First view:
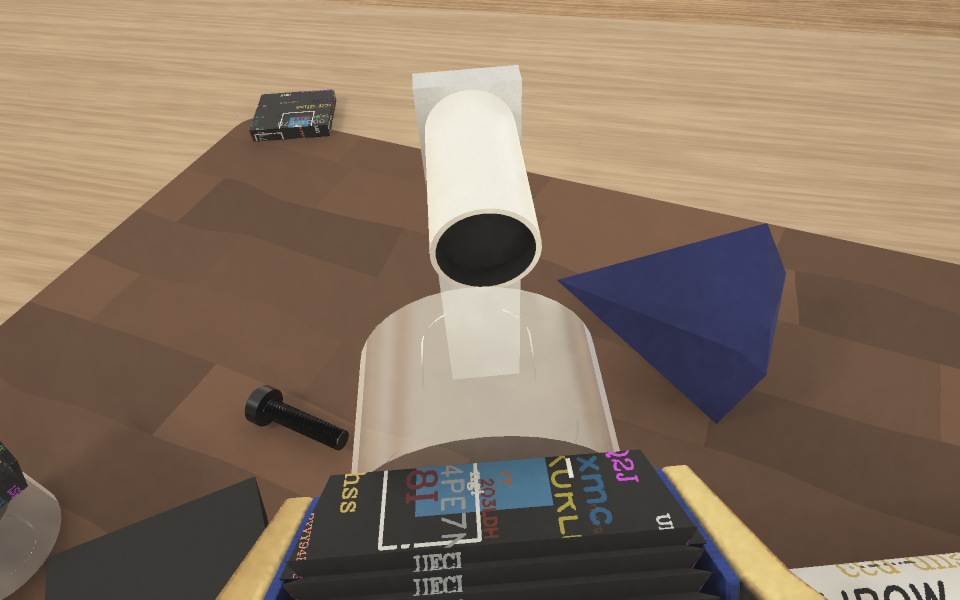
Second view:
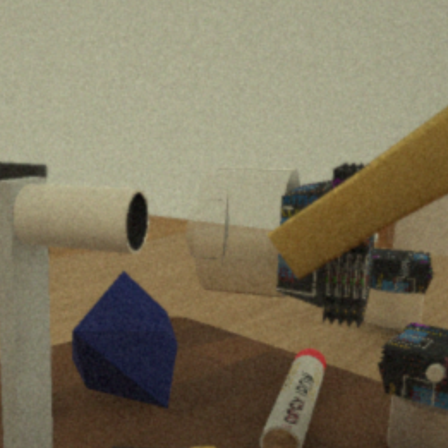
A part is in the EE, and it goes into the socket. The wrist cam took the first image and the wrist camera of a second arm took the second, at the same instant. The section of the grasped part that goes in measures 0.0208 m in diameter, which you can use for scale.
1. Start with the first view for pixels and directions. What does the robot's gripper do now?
Shift the part 4 mm right. Then slide it straight in.
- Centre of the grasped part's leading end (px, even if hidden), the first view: (476, 340)
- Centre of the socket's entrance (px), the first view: (486, 252)
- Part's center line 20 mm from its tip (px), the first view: (483, 433)
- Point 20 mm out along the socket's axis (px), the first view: (495, 323)
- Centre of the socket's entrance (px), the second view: (137, 221)
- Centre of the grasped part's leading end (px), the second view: (195, 228)
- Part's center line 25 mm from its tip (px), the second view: (267, 232)
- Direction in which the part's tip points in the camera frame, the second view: [-0.91, -0.09, 0.40]
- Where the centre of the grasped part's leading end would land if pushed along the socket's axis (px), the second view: (133, 223)
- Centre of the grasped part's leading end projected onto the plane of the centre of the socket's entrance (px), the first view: (467, 254)
